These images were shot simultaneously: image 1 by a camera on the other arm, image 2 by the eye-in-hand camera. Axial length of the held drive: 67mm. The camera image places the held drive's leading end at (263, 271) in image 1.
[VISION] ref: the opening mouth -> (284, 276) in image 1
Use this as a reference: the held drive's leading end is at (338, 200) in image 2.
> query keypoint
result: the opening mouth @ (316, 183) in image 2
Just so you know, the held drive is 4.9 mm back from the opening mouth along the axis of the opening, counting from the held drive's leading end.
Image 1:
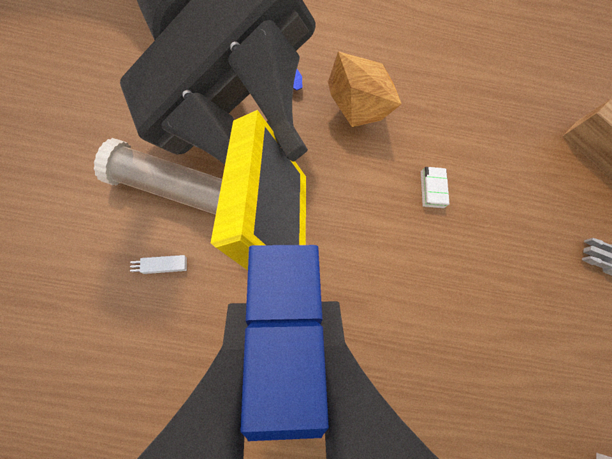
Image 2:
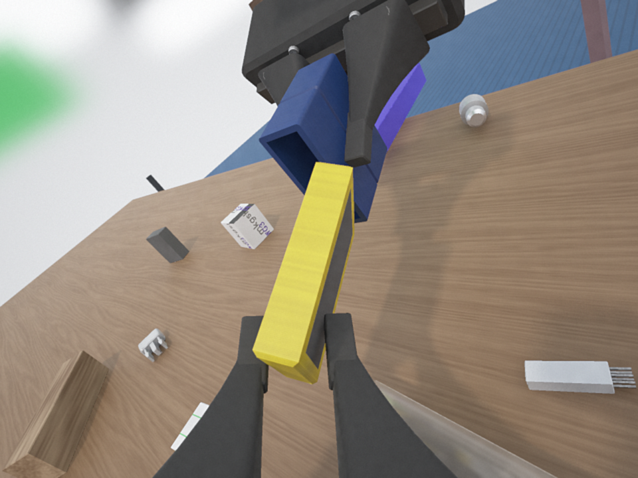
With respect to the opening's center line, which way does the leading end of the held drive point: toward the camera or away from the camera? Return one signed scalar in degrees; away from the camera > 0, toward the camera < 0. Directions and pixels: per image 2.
-6
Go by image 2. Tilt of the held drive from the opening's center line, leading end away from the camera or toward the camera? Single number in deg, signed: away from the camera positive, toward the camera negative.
-6
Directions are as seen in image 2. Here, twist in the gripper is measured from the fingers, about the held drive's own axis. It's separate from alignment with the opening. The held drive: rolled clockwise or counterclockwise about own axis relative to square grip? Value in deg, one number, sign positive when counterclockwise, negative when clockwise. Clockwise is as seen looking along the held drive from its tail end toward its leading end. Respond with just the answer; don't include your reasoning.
9
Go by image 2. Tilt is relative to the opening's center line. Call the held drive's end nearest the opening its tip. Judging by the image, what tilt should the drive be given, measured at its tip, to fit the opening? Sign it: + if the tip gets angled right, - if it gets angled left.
3°
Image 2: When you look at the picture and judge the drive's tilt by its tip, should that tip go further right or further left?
The tip should go further right.
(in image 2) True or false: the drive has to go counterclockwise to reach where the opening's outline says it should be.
True.
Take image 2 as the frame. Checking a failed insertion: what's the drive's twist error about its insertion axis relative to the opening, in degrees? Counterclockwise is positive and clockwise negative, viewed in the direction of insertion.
-30°
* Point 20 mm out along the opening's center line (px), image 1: (283, 227)
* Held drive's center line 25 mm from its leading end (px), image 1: (267, 218)
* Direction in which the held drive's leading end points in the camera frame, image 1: [0.00, 0.83, -0.56]
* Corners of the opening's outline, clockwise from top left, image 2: (266, 142), (296, 131), (360, 218), (332, 222)
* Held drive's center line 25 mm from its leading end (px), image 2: (322, 256)
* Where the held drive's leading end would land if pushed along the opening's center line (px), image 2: (341, 191)
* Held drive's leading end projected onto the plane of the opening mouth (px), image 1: (262, 283)
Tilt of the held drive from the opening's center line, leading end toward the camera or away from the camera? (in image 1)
Toward
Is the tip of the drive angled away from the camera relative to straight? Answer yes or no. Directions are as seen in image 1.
no
